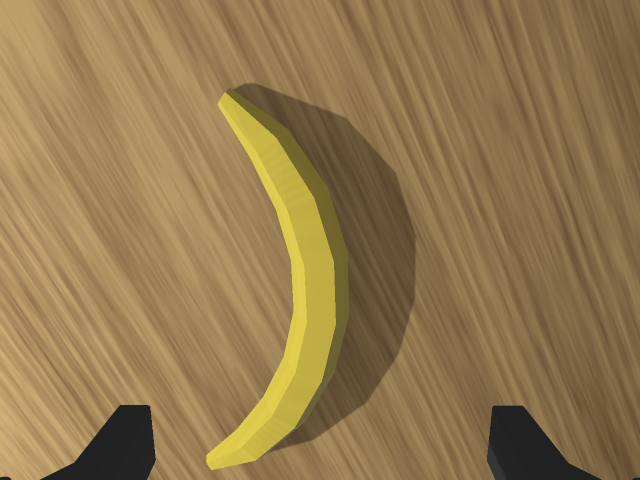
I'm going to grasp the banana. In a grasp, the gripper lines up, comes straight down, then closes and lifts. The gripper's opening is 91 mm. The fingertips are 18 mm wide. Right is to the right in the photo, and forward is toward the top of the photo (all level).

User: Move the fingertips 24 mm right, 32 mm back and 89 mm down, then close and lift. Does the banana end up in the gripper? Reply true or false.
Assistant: false

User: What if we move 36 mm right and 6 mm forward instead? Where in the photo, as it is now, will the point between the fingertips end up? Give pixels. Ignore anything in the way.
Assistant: (454, 414)
